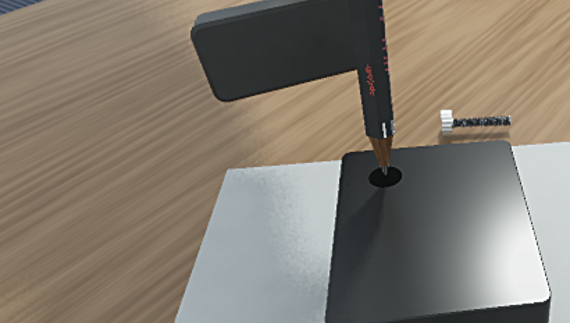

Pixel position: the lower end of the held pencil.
(385, 173)
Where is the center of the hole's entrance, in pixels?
(385, 176)
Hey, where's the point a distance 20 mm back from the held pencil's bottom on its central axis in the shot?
(378, 111)
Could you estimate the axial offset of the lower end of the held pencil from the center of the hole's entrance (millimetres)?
2.1
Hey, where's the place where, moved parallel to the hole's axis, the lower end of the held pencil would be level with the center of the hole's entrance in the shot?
(386, 179)
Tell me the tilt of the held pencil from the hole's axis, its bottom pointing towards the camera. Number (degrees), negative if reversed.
-3
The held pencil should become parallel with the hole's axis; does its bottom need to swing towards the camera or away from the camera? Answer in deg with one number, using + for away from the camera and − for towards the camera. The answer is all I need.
-3
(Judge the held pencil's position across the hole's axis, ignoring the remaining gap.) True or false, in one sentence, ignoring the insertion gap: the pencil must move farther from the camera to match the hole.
True, it must move farther from the camera.
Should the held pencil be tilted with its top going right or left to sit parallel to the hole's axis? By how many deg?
1° left
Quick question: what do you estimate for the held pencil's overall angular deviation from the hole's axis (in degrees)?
3
